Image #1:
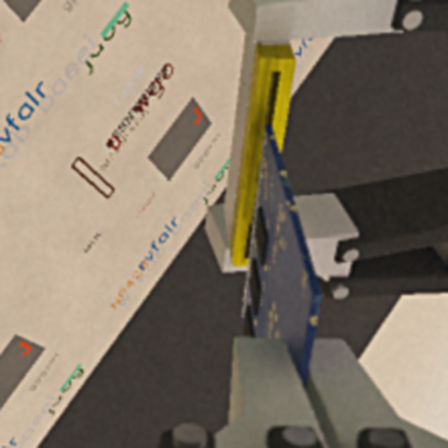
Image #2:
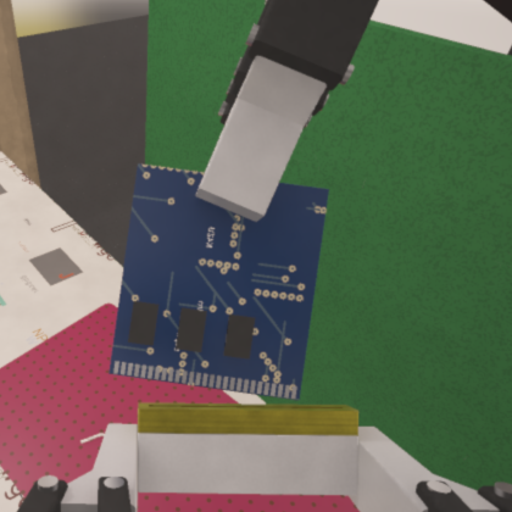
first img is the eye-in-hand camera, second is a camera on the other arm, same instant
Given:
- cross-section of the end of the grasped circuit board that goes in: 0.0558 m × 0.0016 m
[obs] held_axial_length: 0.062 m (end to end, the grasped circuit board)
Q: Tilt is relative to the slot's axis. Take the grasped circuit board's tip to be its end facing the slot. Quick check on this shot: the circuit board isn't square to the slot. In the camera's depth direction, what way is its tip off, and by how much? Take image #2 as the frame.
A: Toward the camera, 3°
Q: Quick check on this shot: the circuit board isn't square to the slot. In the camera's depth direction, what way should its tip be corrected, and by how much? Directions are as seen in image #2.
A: Away from the camera, 3°
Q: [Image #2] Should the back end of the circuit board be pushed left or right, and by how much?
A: Left, 7°
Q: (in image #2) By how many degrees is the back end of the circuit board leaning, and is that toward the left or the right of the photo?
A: 7°, toward the right.
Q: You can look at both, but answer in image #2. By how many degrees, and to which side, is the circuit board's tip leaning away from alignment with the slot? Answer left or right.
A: 7 degrees, left
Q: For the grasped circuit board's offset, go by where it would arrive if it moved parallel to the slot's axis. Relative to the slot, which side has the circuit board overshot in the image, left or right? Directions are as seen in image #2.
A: Left
